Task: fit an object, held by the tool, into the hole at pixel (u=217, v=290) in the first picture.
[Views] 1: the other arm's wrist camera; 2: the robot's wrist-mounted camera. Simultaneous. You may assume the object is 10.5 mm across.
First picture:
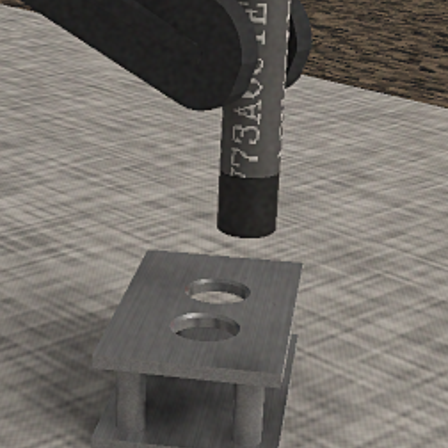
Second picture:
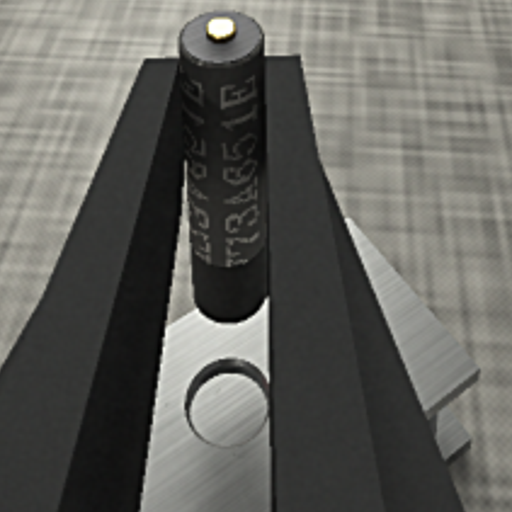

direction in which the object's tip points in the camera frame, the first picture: [-0.01, 0.94, 0.34]
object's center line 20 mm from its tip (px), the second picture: (226, 183)
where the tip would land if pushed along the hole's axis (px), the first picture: (242, 300)
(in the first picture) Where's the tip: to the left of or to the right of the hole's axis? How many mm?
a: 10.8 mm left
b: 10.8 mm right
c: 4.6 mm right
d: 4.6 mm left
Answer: c
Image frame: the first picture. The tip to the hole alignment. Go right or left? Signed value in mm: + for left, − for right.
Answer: +4.6
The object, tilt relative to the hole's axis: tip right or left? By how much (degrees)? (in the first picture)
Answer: 0°
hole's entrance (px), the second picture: (228, 401)
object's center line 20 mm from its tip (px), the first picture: (252, 120)
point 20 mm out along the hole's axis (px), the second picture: (225, 300)
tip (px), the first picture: (246, 229)
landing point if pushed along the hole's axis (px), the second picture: (232, 357)
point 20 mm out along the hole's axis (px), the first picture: (222, 187)
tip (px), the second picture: (230, 290)
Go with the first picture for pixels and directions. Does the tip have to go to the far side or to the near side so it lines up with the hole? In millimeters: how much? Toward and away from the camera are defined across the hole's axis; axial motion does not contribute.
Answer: far side, 4.1 mm
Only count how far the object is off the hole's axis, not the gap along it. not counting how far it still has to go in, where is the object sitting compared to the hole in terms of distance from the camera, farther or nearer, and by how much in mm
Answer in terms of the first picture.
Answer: nearer, 4.1 mm
